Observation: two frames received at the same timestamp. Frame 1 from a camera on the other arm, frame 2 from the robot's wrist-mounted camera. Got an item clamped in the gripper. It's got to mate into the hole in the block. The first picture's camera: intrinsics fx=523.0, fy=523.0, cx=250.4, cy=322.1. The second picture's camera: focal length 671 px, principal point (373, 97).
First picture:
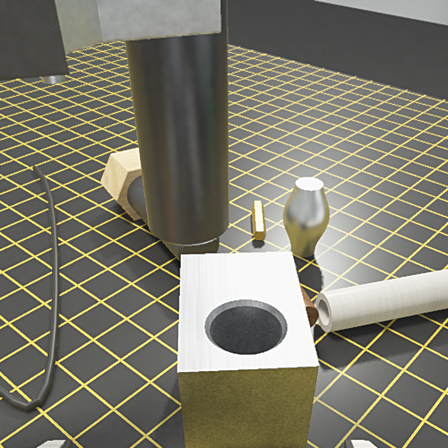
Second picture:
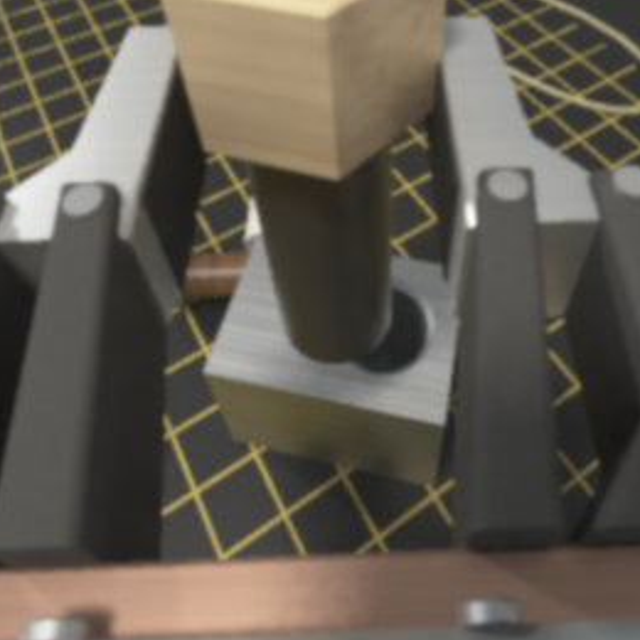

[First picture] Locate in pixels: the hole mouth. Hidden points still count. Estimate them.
(246, 325)
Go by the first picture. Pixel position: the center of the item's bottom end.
(189, 225)
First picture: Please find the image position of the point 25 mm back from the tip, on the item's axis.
(184, 155)
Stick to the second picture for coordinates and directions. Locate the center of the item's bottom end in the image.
(336, 313)
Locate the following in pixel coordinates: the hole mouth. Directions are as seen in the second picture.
(383, 324)
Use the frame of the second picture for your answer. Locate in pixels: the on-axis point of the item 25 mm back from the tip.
(330, 259)
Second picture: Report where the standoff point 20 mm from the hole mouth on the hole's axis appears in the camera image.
(382, 291)
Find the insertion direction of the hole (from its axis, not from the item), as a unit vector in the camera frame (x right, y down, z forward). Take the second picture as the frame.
[0.01, 0.71, 0.70]
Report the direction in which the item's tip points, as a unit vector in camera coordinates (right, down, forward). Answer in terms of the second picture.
[0.01, 0.71, 0.70]
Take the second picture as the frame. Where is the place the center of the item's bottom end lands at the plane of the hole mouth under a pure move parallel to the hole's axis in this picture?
(343, 380)
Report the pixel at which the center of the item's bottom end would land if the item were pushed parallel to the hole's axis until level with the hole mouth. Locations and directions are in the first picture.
(195, 314)
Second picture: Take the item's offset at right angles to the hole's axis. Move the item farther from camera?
Yes
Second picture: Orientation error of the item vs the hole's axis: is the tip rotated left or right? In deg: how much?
0.0°
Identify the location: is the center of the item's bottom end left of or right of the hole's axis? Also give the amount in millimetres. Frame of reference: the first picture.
20 mm left
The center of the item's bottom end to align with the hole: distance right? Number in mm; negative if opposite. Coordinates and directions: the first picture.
20
